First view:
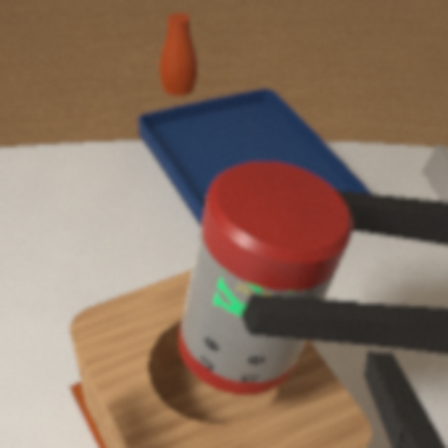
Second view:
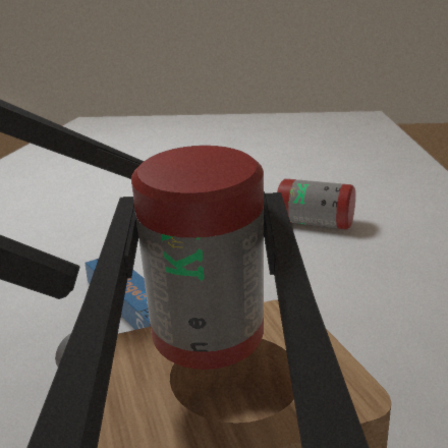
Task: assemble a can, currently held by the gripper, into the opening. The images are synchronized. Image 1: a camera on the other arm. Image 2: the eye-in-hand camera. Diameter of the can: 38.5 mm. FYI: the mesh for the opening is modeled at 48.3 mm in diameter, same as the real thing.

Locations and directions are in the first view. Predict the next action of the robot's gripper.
Swing the can's back end 7.0 degrees to the left, pivoting on its leading end. Shift the can 6.6 mm to the left and 7.6 mm further from the camera. Then slide it straight in.
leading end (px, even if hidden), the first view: [236, 348]
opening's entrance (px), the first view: [215, 365]
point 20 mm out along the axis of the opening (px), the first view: [218, 330]
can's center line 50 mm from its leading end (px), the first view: [272, 237]
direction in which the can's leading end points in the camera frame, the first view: [-0.13, 0.57, 0.81]
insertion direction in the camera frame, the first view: [-0.01, 0.57, 0.82]
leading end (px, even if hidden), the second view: [207, 332]
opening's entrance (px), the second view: [235, 373]
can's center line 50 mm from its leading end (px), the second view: [199, 203]
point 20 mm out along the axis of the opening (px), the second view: [233, 327]
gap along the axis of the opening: 21.4 mm
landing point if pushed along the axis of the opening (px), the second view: [210, 382]
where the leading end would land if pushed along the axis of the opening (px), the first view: [232, 384]
